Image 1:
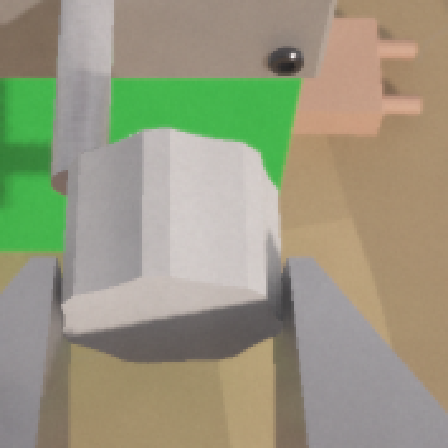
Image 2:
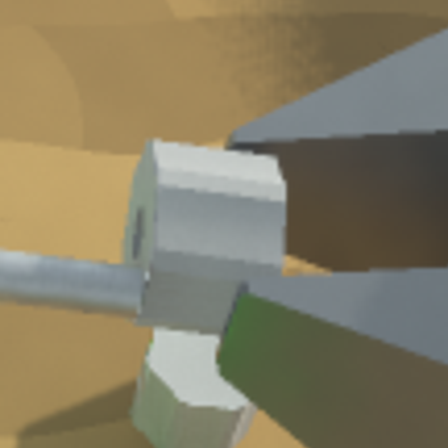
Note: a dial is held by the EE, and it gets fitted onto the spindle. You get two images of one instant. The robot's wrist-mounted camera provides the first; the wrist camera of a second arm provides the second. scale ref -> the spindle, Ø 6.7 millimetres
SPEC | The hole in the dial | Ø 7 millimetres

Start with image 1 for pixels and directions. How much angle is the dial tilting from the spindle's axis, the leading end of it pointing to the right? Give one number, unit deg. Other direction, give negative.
0

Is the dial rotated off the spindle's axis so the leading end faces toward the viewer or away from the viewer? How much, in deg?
0°

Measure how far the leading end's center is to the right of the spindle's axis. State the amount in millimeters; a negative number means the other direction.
+10

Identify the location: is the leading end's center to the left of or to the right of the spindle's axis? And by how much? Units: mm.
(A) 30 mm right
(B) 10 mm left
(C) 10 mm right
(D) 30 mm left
C
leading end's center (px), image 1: [170, 187]
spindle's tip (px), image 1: [79, 184]
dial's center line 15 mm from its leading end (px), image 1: [170, 307]
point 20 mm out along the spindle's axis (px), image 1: [71, 346]
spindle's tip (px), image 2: [137, 293]
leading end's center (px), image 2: [138, 233]
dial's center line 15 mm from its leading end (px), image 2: [247, 248]
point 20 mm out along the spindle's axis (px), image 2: [287, 312]
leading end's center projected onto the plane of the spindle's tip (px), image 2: [135, 233]
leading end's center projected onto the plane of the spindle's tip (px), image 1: [170, 184]
